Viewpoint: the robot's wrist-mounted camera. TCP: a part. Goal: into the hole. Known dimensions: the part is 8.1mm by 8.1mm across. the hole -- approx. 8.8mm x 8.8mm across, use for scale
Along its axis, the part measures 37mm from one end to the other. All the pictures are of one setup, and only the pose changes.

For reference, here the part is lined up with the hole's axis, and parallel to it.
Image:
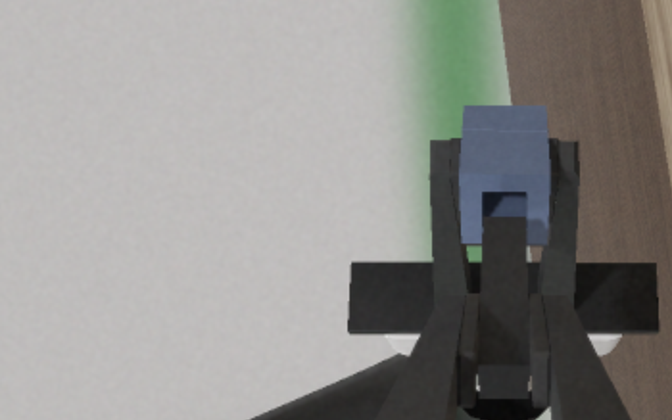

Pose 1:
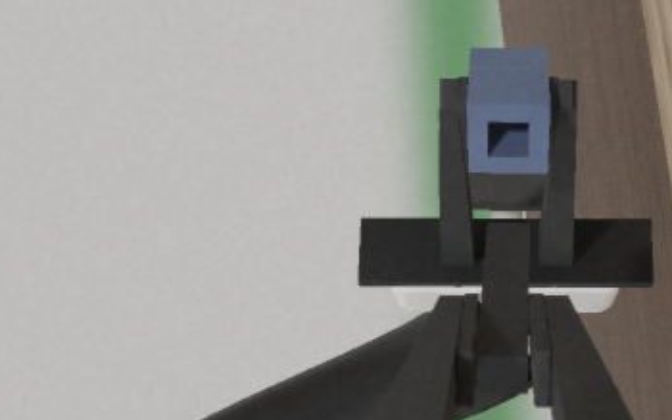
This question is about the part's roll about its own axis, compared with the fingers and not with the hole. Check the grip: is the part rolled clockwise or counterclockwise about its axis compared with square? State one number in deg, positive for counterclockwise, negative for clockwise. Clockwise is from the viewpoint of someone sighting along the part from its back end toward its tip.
1
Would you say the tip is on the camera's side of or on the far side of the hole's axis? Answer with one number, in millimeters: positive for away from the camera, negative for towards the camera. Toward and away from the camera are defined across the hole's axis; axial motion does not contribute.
3.4
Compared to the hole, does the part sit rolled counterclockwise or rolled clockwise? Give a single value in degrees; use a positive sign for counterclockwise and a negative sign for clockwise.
1
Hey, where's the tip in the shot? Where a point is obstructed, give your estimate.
(508, 240)
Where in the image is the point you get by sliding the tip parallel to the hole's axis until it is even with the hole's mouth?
(508, 153)
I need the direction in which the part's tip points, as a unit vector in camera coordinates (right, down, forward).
[0.01, -0.59, 0.80]
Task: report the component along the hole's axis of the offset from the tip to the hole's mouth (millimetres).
29.2

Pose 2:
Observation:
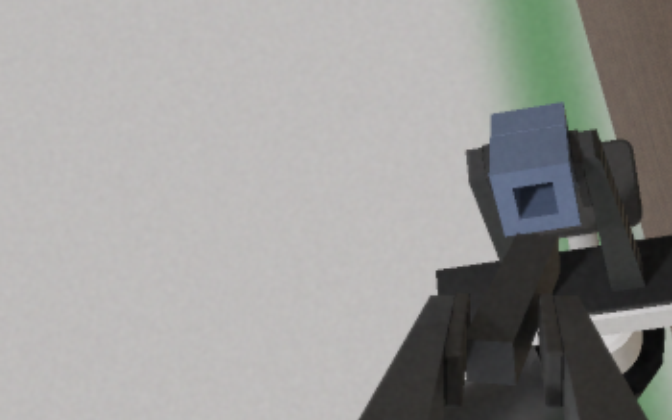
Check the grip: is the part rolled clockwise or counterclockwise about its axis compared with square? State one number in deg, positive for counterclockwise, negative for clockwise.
4
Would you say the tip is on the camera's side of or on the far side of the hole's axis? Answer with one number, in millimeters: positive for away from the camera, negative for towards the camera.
-7.2
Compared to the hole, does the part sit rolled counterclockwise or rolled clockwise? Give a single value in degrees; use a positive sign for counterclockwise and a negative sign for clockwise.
-6
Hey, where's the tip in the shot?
(538, 253)
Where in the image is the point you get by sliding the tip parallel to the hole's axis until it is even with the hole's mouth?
(535, 174)
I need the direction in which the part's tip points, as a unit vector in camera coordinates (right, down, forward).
[0.22, -0.47, 0.85]
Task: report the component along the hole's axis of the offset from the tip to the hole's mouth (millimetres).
25.7

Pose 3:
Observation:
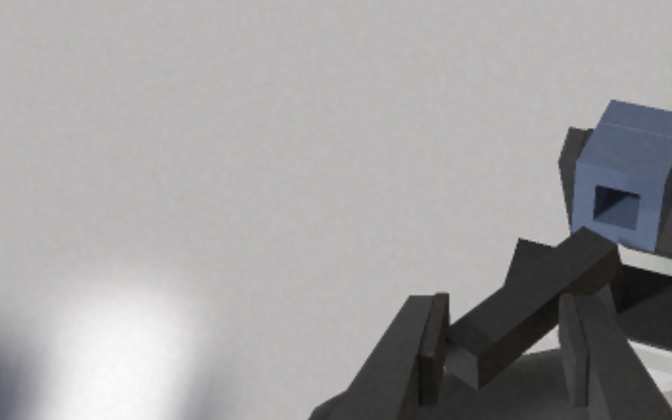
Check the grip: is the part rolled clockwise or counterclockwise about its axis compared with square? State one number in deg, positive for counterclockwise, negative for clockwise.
0
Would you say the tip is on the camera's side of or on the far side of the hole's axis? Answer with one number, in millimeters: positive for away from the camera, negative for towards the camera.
1.5
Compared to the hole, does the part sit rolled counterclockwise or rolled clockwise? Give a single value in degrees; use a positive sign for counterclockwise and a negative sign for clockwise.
0
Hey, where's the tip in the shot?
(599, 251)
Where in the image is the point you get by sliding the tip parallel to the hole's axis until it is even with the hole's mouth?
(616, 214)
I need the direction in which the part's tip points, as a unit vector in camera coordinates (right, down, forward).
[0.65, -0.49, 0.58]
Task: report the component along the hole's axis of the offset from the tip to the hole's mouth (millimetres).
11.9

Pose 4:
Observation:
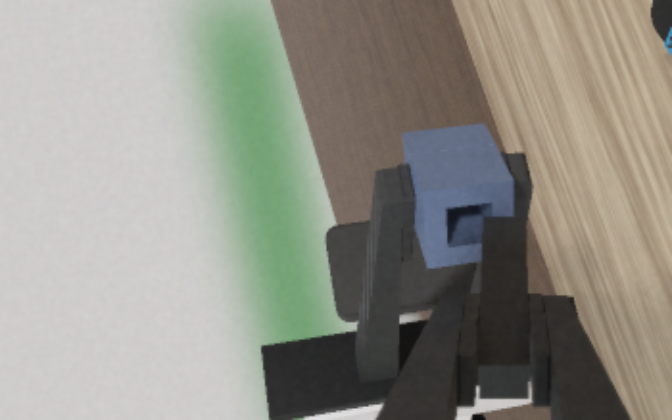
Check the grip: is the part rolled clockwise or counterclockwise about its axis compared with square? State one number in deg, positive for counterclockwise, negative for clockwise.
0
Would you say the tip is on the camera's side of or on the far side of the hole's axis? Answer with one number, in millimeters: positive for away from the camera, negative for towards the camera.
2.7
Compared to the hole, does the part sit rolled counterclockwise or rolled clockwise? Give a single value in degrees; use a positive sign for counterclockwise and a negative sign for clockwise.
0
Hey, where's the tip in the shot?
(504, 233)
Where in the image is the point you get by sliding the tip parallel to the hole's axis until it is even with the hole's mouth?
(500, 225)
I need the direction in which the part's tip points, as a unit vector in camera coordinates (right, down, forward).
[-0.02, -0.66, 0.75]
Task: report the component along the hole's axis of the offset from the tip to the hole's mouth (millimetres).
2.9

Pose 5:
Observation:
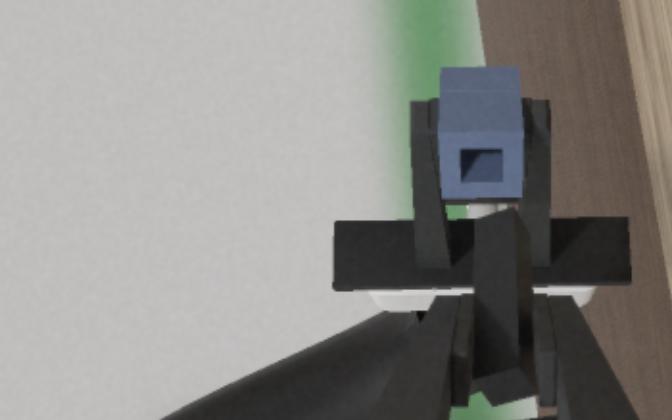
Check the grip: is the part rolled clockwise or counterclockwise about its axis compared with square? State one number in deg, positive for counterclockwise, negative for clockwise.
23
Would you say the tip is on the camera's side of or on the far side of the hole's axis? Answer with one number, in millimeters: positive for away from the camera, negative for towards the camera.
-2.6
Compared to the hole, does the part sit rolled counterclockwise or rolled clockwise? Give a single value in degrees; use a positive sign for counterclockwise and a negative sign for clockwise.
23
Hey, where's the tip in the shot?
(502, 227)
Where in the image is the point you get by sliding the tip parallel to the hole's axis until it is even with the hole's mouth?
(499, 155)
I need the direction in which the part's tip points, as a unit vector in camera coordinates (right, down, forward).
[-0.03, -0.72, 0.70]
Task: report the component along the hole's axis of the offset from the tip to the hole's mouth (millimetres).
22.4

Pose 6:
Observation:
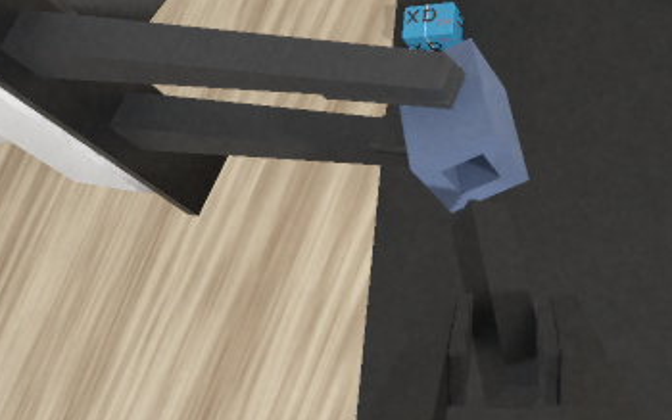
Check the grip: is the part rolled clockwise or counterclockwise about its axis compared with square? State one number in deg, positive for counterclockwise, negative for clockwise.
-28
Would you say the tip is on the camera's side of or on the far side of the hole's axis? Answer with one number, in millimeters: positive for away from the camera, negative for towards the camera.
-1.5
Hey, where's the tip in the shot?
(479, 215)
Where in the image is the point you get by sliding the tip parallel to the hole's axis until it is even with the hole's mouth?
(469, 170)
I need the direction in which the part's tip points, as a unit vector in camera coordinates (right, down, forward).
[-0.20, -0.83, 0.52]
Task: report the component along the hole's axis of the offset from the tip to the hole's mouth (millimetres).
10.7

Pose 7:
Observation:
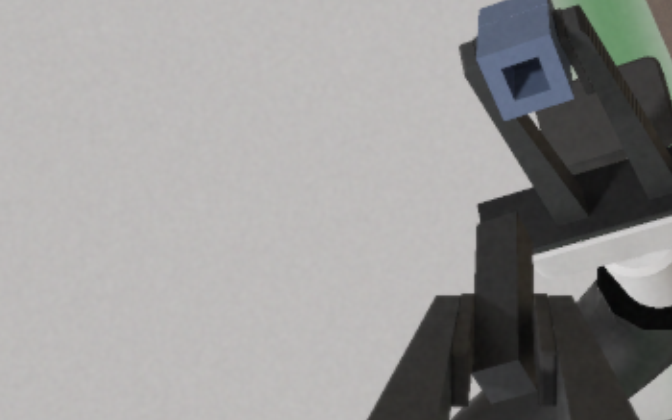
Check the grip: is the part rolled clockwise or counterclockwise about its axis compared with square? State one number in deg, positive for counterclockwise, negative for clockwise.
23
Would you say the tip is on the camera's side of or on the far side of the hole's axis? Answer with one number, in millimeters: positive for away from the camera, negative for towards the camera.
5.3
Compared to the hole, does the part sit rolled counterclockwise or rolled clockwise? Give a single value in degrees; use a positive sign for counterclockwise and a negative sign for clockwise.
2
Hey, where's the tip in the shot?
(504, 233)
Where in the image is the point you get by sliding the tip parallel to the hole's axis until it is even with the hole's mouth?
(505, 100)
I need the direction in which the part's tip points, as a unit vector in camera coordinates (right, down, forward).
[-0.02, -0.66, 0.75]
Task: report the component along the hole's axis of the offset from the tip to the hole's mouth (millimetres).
47.9
